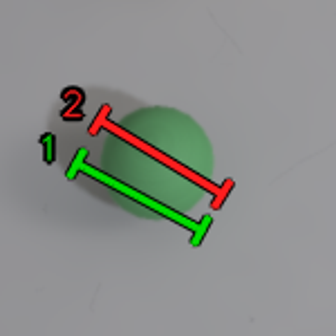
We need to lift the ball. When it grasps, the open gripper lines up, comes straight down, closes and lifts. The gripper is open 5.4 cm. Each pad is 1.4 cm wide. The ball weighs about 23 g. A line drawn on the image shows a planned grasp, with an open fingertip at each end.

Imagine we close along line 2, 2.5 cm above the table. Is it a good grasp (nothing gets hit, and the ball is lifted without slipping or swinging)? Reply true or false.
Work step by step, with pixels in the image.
Open fingertips: [99, 119] and [222, 194]
Way in: clear.
The fingers overlap it by 1.6 cm from their tips.
Width at the pads: 4.0 cm
Once gripped, the pads press on it about 10° from head-on.
Weight: about 23 g
Center of mass: [157, 162], 0.1 cm horizontally from the middle of where it's gripped
The pads can hold that.
Answer: true
